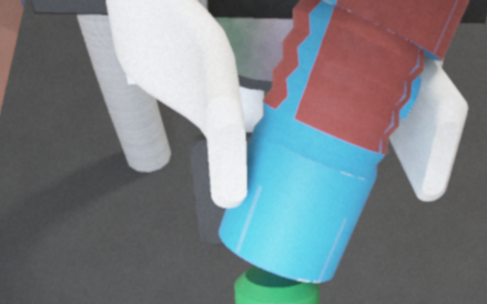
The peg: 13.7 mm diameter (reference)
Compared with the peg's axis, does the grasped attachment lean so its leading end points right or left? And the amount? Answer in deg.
21° left
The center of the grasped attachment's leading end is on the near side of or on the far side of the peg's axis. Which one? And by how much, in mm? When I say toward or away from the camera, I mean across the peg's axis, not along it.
0 mm
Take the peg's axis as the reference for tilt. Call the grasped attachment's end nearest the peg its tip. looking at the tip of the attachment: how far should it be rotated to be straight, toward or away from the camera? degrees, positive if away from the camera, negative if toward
+4°
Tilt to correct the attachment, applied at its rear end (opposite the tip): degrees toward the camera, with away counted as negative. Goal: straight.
4°
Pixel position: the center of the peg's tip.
x=277, y=274
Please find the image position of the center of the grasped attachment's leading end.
x=277, y=253
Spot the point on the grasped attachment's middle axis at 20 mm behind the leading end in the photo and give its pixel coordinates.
x=325, y=128
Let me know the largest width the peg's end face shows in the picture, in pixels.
64
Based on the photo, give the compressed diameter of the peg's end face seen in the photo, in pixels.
27
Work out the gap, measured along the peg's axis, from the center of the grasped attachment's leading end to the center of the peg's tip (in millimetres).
4
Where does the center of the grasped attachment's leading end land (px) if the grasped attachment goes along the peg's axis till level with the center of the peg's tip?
x=277, y=273
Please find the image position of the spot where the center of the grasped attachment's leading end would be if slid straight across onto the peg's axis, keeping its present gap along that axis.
x=276, y=253
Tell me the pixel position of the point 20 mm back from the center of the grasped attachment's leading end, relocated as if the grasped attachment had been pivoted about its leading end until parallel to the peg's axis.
x=274, y=119
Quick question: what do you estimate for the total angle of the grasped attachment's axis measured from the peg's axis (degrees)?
21
